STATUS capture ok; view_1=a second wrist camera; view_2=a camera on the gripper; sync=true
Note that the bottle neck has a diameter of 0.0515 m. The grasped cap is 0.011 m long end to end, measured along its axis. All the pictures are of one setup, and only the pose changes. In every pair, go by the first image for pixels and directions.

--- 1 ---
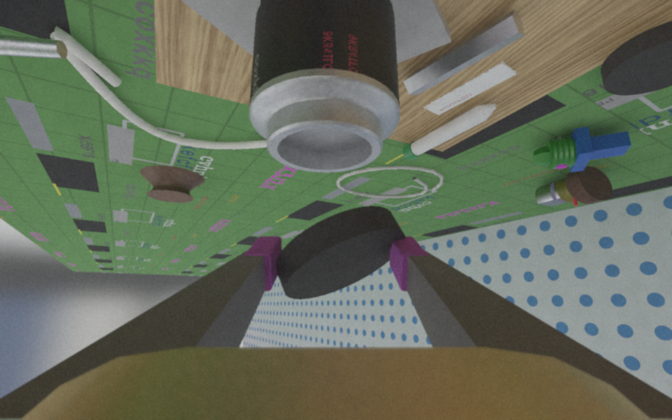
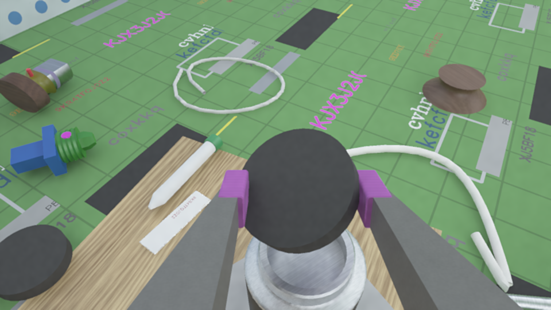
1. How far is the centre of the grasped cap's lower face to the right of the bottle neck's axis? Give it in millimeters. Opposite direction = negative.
5.0

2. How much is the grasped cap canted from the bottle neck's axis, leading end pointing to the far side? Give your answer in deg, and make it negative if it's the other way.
15
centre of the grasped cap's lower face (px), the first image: [336, 244]

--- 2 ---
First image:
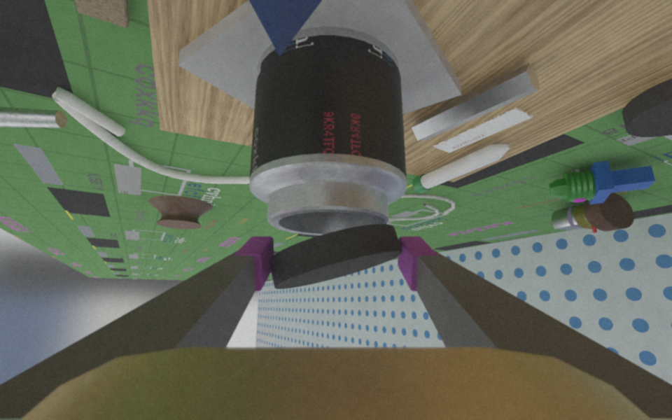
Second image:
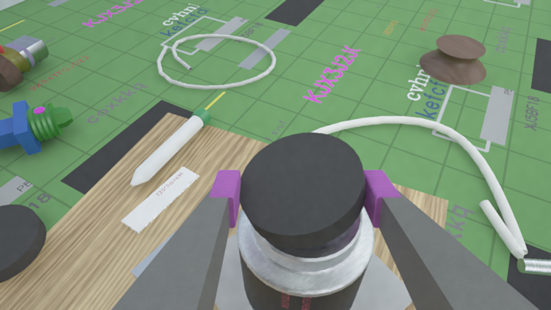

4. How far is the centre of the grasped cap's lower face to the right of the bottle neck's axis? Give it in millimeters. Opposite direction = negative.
1.9

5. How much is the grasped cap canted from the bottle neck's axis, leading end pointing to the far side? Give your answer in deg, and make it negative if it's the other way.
2
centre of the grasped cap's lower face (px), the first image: [332, 246]

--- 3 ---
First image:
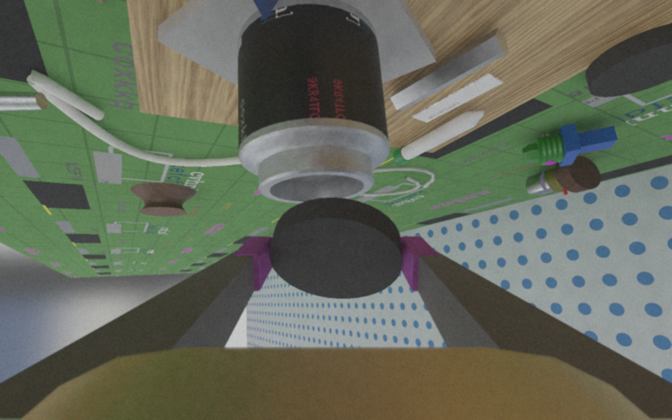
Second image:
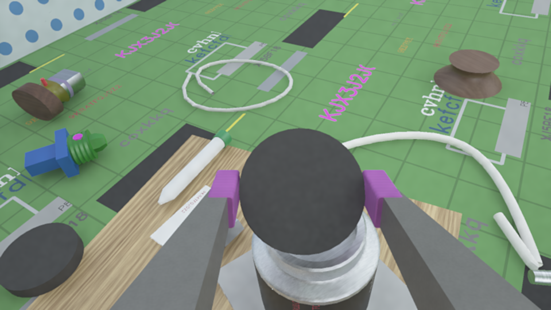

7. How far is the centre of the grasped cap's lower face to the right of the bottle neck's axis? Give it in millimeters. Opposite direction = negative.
7.2

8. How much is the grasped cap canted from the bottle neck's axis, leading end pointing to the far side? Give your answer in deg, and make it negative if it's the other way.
32
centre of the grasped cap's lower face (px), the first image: [337, 243]

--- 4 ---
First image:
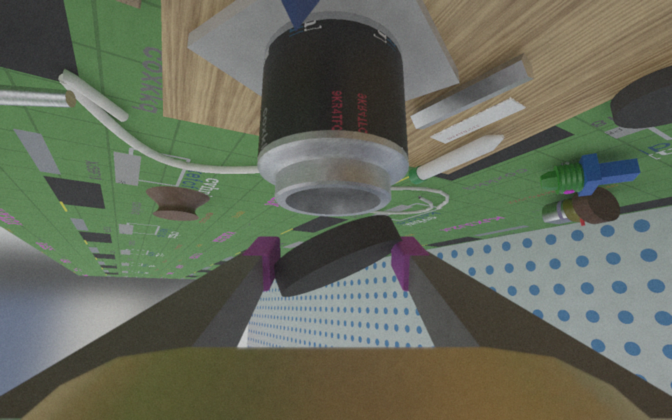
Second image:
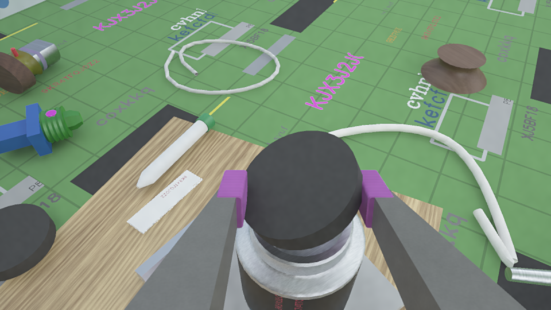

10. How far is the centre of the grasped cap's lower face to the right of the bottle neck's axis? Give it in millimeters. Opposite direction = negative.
0.0

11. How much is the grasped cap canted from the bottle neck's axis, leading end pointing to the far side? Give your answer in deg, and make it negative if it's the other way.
4
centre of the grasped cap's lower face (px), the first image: [332, 246]
